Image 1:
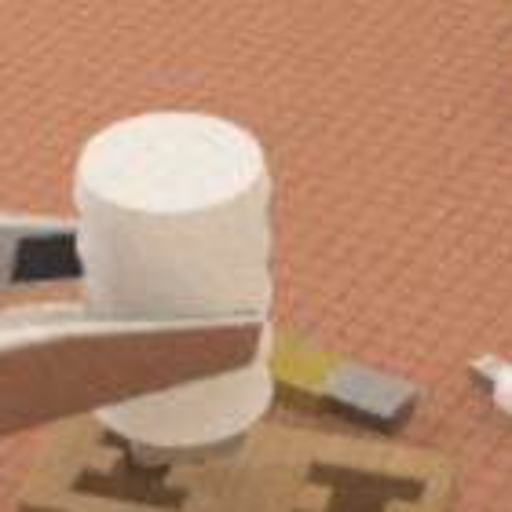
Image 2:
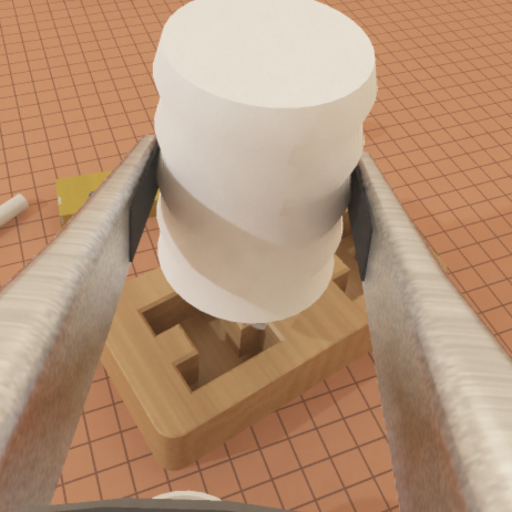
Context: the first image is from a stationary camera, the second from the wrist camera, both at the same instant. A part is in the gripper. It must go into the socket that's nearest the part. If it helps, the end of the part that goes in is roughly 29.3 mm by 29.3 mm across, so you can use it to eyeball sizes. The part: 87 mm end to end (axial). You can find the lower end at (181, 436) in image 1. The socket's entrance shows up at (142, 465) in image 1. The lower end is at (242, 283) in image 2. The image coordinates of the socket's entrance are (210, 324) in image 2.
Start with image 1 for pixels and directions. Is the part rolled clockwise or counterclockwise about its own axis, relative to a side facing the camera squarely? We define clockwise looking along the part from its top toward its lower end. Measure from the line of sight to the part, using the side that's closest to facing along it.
counterclockwise
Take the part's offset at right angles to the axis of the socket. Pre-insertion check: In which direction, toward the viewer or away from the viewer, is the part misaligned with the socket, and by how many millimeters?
Toward the viewer, 3.3 mm
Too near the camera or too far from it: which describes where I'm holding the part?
Too near the camera.
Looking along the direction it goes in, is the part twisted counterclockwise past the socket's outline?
Yes.
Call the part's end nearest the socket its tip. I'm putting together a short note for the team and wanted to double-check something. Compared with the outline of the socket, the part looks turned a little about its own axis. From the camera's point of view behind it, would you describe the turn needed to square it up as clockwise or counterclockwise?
Clockwise
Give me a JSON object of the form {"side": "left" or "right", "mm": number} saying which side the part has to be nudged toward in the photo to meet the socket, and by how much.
{"side": "left", "mm": 10.7}
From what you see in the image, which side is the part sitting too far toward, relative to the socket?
The right
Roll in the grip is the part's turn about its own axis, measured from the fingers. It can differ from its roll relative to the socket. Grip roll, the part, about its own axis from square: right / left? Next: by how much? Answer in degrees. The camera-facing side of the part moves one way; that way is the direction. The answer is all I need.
left, 26 degrees
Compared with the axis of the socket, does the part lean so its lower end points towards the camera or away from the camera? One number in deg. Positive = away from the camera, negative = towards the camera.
1
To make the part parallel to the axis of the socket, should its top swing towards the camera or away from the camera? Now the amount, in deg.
away, 1 degree
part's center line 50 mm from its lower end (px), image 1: (175, 282)
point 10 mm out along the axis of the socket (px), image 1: (141, 435)
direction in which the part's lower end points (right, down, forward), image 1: [0.09, 0.82, 0.57]
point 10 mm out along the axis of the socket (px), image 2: (211, 305)
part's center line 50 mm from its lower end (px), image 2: (255, 164)
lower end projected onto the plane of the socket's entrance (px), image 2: (240, 307)
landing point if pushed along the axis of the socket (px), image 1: (182, 471)
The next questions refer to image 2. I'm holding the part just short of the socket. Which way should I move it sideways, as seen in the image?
Left.
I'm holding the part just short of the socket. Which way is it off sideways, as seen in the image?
Right.
